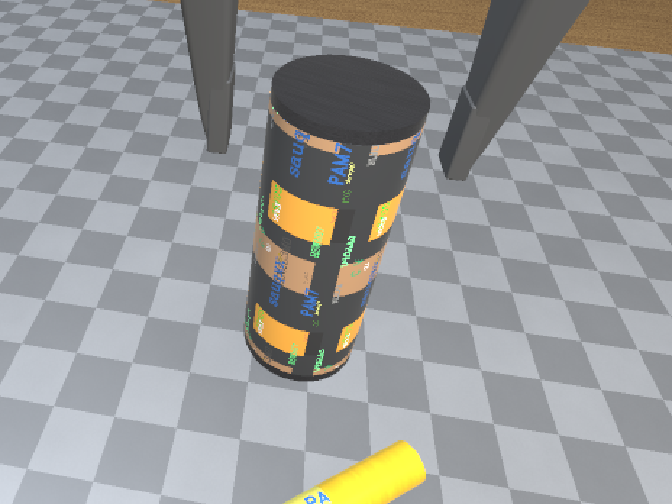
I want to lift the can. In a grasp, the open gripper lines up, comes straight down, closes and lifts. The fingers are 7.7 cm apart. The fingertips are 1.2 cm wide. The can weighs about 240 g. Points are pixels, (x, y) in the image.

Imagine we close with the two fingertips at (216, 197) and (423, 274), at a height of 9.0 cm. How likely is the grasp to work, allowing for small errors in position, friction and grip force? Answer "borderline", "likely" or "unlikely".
unlikely
